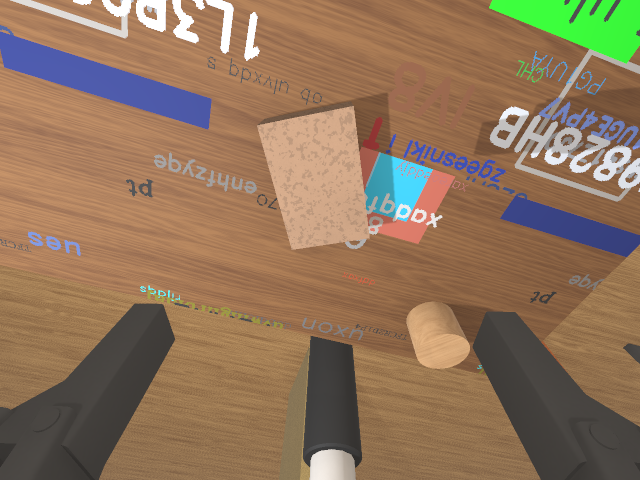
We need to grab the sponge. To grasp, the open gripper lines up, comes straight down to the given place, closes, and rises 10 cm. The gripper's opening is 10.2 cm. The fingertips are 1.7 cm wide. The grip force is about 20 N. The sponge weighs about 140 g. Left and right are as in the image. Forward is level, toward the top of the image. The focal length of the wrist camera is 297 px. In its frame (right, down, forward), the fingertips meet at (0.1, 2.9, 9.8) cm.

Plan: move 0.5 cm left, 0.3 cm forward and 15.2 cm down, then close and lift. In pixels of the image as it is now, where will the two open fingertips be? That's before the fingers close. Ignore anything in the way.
(252, 171) and (386, 173)

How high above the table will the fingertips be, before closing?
1.4 cm

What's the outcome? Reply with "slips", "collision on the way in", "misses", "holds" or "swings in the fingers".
holds
